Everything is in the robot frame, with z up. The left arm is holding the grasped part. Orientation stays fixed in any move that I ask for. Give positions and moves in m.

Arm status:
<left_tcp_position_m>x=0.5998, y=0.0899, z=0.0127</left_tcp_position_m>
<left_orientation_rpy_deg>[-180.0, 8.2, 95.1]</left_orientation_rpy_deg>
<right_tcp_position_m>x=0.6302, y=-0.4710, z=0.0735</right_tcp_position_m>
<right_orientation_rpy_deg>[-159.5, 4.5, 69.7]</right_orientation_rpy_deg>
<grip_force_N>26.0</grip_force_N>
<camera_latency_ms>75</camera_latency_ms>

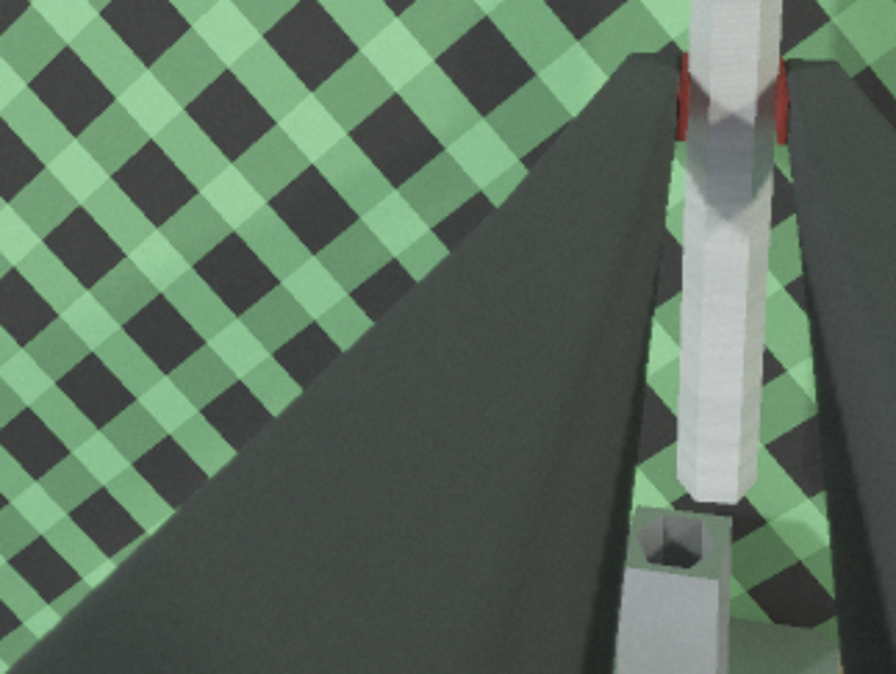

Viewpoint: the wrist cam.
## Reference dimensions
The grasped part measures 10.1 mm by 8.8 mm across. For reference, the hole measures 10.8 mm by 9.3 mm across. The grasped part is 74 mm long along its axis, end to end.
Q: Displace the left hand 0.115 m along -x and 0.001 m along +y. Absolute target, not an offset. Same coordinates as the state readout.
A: x=0.4848, y=0.0909, z=0.0127
